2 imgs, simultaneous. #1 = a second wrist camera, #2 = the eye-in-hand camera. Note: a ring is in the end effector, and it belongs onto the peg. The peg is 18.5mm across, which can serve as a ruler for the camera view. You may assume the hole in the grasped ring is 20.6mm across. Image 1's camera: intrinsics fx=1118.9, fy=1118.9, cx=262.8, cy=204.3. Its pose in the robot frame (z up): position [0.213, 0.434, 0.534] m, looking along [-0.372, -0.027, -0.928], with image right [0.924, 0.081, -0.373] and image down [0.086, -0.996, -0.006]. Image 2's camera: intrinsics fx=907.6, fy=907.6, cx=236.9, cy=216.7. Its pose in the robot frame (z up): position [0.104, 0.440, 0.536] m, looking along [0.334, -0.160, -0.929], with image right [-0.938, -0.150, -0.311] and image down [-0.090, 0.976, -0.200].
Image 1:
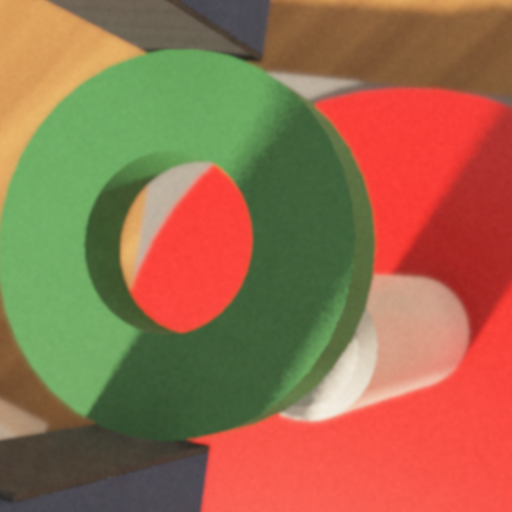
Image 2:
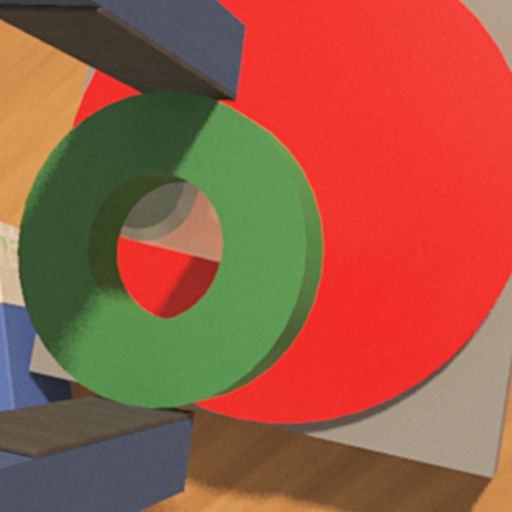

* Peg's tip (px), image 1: (299, 345)
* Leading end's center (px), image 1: (198, 247)
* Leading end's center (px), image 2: (179, 250)
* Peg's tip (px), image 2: (141, 183)
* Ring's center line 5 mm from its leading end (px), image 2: (165, 248)
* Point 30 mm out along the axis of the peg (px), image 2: (43, 144)
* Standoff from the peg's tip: 7.6 mm
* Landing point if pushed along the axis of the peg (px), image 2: (198, 255)
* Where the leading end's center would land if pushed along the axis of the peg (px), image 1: (223, 249)
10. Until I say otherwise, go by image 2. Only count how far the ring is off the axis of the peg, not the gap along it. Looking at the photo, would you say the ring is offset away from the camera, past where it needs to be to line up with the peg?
No
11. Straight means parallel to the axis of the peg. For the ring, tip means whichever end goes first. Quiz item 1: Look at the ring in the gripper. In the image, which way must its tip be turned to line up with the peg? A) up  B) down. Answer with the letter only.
B
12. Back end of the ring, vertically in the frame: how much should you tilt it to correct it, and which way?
2°, up
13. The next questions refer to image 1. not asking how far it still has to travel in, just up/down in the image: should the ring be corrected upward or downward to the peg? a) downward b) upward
a
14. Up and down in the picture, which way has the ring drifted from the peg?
Up
